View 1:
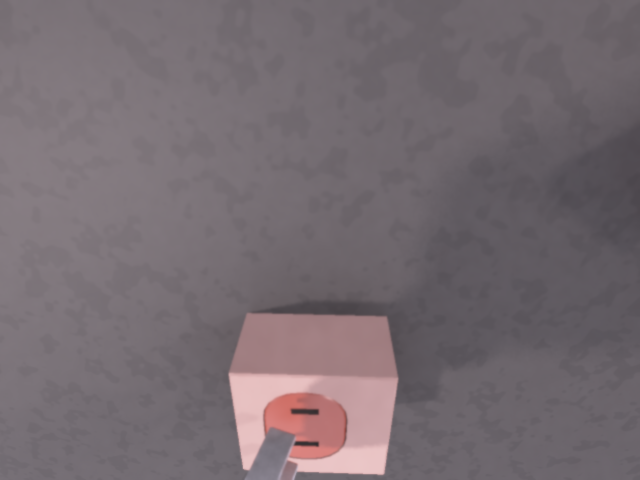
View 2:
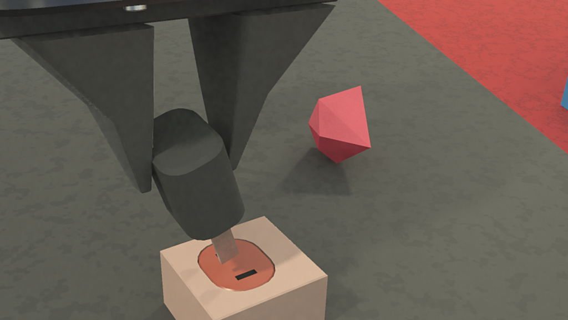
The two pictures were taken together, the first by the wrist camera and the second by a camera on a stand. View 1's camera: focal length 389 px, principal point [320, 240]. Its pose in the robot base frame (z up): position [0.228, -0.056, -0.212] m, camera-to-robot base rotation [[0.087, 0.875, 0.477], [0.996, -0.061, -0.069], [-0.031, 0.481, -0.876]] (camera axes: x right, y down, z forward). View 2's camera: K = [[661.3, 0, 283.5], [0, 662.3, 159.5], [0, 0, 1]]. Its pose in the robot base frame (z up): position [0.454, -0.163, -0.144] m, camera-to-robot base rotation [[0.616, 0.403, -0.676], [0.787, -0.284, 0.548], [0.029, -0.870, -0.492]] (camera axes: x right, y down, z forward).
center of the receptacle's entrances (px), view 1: [305, 428]
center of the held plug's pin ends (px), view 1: [285, 446]
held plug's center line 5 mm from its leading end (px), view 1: [276, 467]
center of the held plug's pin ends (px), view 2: [219, 246]
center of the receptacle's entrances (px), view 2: [236, 263]
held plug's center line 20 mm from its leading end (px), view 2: [202, 202]
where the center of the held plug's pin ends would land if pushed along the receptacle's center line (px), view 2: [220, 263]
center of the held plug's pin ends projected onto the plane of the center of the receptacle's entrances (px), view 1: [288, 421]
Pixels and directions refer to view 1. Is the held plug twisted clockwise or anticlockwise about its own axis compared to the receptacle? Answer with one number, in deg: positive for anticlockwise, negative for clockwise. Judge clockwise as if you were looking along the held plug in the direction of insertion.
0
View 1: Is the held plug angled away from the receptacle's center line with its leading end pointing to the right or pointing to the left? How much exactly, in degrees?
17° right
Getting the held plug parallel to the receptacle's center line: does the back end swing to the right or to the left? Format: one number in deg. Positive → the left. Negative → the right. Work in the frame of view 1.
-17
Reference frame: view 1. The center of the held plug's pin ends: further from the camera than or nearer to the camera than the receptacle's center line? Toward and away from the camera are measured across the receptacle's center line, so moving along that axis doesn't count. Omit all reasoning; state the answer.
nearer
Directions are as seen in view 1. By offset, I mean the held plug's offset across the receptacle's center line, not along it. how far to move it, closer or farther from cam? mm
farther, 2 mm
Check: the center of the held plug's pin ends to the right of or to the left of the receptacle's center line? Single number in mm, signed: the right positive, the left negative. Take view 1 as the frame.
-4
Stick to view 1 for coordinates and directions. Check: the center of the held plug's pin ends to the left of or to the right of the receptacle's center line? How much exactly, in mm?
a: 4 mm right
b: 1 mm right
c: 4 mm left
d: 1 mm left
c
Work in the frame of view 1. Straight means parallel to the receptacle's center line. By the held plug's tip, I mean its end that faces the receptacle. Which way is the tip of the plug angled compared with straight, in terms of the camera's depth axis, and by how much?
Toward the camera, 6°
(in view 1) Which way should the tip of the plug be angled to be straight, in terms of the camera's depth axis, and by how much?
Away from the camera, 6°
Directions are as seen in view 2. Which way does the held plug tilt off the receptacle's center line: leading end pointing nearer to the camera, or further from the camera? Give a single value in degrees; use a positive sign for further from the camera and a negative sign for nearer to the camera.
13
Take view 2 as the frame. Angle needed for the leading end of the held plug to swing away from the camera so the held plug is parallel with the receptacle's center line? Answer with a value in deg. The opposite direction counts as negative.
-13
